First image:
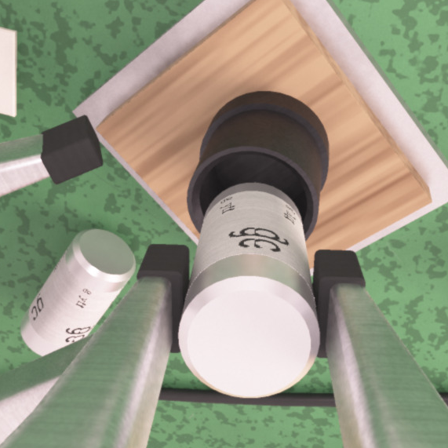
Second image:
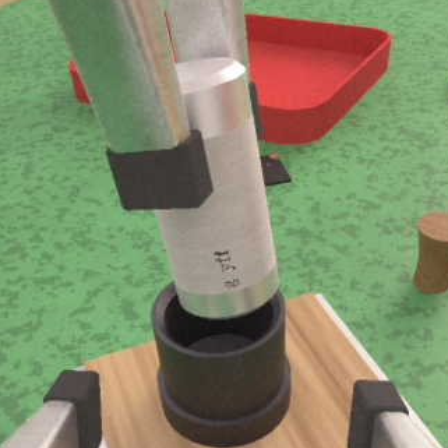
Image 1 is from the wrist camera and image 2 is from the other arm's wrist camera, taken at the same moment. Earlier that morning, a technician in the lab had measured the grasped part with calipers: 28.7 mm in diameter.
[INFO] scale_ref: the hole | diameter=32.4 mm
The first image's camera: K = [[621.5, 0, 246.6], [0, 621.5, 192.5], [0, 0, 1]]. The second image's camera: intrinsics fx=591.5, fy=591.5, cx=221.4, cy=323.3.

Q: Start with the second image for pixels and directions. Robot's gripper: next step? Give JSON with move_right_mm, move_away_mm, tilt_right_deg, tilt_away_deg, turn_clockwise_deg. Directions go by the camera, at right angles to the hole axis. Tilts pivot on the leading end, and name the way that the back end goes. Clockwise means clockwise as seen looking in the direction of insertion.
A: {"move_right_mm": -3.8, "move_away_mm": 0.4, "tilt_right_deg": 7, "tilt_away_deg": -10, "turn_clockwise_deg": 0}
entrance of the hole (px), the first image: [251, 206]
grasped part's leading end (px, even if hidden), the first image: [252, 226]
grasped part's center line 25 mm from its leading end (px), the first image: [251, 265]
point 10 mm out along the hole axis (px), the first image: [246, 224]
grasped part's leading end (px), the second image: [230, 294]
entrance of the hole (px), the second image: [217, 308]
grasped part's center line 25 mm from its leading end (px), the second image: [212, 213]
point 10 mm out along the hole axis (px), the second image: [215, 281]
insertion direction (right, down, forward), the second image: [0.06, 0.72, 0.69]
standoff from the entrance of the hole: 5.2 mm
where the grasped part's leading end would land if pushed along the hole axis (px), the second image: [231, 308]
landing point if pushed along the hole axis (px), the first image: [255, 217]
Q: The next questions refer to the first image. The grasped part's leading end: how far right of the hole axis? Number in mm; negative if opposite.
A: 1.7
